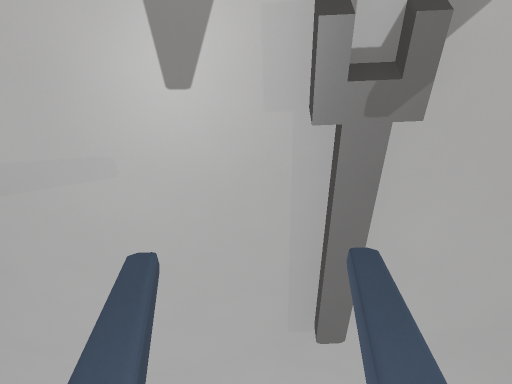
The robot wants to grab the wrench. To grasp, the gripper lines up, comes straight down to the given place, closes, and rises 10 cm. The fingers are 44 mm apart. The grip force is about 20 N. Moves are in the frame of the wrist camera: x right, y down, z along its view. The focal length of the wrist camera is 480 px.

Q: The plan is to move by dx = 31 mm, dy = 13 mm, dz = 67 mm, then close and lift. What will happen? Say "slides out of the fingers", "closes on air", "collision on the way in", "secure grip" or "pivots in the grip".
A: secure grip

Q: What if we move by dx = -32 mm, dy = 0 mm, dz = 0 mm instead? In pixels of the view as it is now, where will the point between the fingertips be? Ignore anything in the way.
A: (116, 257)

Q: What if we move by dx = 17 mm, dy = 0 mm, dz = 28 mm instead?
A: (311, 244)

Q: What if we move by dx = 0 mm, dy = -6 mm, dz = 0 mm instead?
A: (253, 233)

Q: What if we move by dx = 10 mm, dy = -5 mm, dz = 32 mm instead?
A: (287, 227)
